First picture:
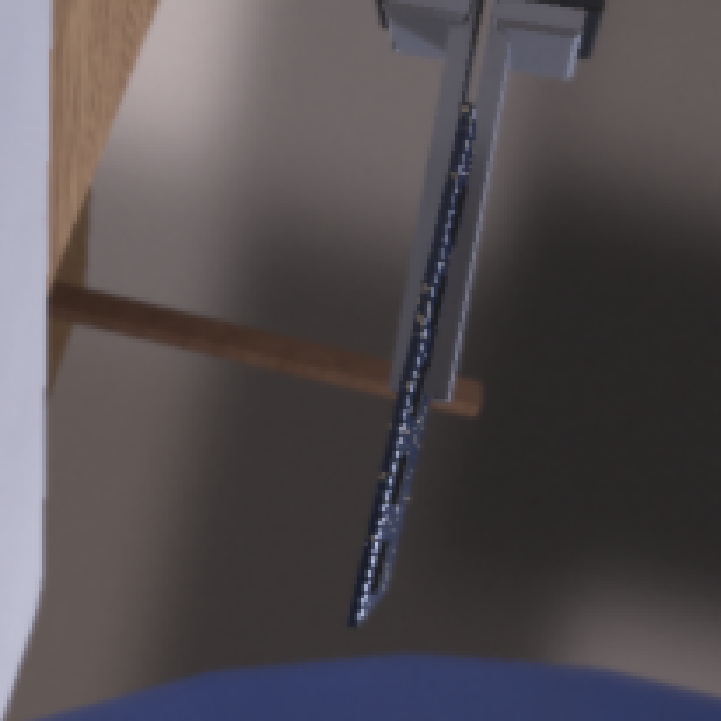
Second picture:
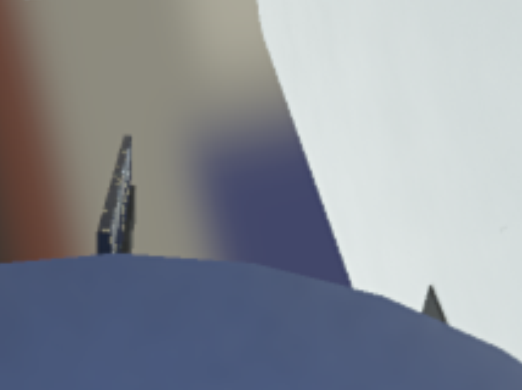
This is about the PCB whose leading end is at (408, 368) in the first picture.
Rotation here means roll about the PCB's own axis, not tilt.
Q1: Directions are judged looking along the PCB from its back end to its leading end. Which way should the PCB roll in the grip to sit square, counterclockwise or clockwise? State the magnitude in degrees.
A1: 3 deg clockwise
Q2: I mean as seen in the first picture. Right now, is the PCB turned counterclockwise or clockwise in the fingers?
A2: clockwise
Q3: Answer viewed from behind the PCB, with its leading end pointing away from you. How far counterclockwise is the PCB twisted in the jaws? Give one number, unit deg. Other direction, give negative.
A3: +3
